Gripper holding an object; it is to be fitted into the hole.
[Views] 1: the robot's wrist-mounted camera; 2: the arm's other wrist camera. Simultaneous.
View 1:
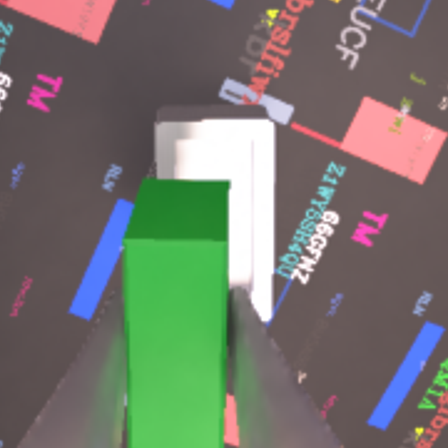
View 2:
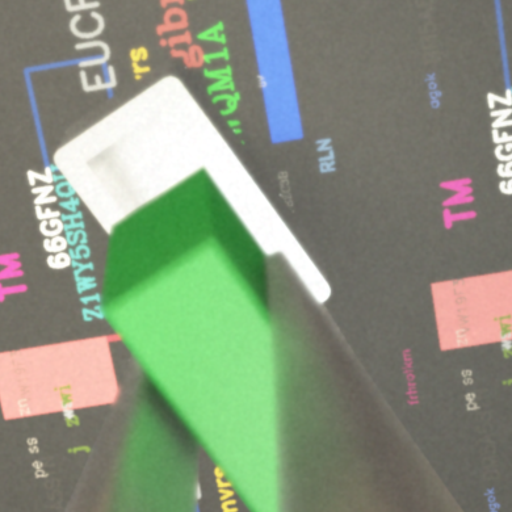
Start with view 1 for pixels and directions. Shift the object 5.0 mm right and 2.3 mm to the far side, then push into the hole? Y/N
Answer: No. Tilt the object's tail end 4 deg right, pivoting on its leading end. Then make that move, and guide it straight in.

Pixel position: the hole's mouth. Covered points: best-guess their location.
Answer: x=215, y=226

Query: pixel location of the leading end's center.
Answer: x=187, y=274

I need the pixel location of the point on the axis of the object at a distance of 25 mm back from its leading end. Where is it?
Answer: x=175, y=354

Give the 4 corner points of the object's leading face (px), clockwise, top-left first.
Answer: x=147, y=181, x=226, y=182, x=223, y=361, x=150, y=359

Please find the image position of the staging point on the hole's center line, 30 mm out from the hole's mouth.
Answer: x=222, y=298

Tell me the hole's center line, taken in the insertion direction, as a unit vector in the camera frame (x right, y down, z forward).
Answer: [0.00, -0.25, 0.97]

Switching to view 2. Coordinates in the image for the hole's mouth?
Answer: x=193, y=225

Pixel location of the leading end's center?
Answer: x=233, y=297

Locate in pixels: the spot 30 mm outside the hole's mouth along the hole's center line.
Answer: x=184, y=324

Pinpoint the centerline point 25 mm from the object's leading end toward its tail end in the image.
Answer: x=247, y=399

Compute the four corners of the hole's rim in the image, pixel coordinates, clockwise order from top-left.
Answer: x=84, y=162, x=167, y=106, x=300, y=288, x=218, y=339

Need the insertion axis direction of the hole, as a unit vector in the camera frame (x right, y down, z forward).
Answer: [0.01, -0.24, 0.97]

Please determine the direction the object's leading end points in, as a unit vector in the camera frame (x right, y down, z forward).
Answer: [-0.05, -0.20, 0.98]

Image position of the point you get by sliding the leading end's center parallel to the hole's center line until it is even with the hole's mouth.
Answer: x=233, y=217

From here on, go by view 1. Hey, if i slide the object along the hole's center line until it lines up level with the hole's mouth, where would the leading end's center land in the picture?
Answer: x=185, y=215
